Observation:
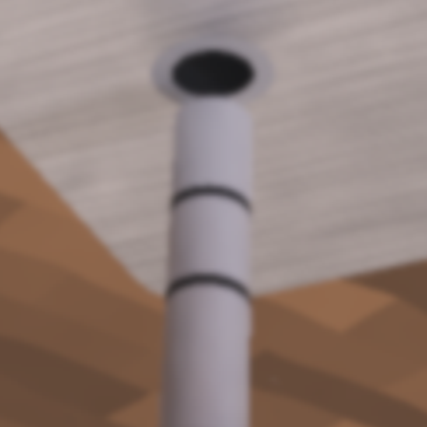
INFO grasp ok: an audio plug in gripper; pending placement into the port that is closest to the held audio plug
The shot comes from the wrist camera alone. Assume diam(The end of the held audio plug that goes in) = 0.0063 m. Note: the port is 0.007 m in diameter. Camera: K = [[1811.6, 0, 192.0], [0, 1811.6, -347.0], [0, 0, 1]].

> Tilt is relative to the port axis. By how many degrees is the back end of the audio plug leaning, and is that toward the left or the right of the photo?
2°, toward the left.
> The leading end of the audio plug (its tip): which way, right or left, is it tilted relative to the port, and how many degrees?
Right, 2°
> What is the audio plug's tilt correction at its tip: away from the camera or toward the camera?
The tip needs 2° toward the camera.
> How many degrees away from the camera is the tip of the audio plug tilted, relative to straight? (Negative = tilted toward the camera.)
2°
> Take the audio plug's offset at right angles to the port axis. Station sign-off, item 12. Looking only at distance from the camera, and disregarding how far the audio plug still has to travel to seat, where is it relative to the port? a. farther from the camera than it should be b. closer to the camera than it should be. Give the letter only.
a
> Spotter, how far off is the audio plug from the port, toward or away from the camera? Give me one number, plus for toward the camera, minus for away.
-1.2 mm
